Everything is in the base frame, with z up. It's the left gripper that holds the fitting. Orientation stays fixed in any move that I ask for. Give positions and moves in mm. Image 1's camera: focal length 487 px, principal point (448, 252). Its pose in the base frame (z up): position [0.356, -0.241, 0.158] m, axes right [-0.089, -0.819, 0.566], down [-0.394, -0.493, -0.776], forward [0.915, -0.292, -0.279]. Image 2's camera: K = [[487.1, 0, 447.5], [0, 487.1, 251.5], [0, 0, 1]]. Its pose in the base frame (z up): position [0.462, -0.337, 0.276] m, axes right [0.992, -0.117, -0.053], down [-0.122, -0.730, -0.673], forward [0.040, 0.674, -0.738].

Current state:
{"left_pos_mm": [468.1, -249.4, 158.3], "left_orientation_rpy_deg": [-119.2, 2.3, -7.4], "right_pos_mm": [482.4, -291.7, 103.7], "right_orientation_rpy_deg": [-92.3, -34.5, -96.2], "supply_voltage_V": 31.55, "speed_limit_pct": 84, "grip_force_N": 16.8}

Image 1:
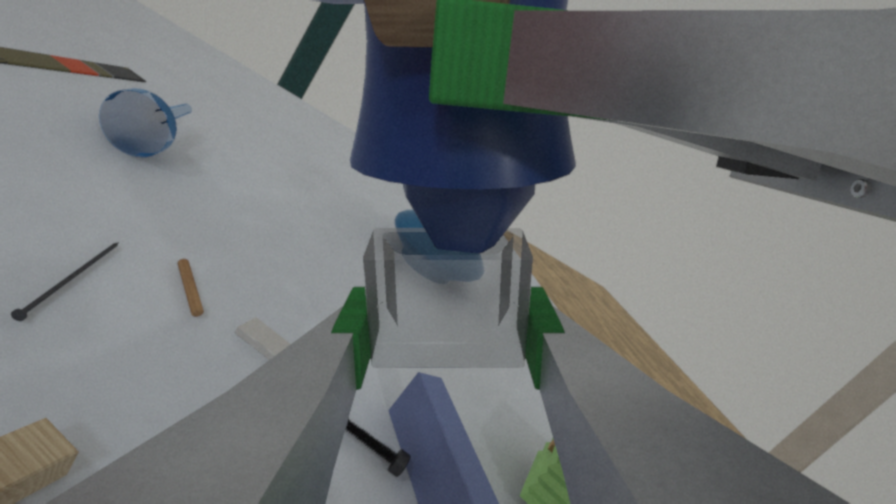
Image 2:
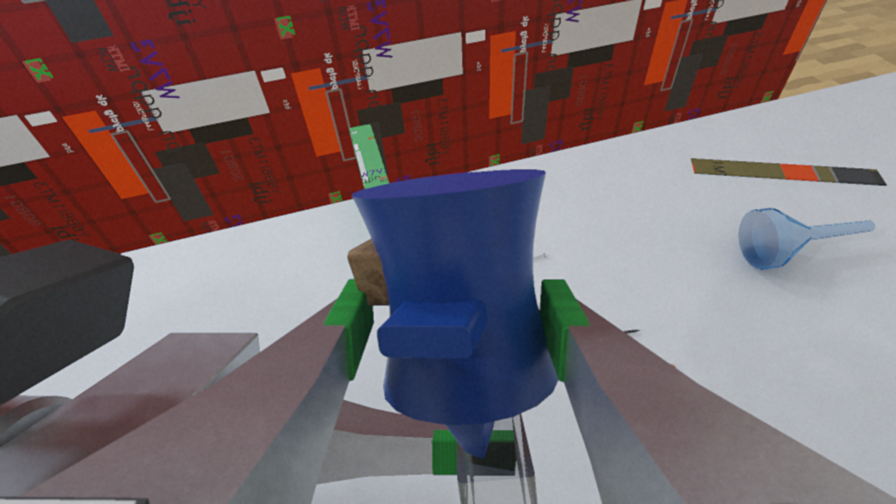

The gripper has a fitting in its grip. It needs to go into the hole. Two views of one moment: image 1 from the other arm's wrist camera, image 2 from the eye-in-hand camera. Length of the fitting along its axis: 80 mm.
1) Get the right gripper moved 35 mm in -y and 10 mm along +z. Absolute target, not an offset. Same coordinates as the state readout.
[482.4, -326.7, 113.7]
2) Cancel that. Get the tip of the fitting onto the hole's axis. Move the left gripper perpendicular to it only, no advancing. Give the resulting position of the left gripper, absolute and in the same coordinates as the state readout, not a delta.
[472.5, -246.9, 156.7]
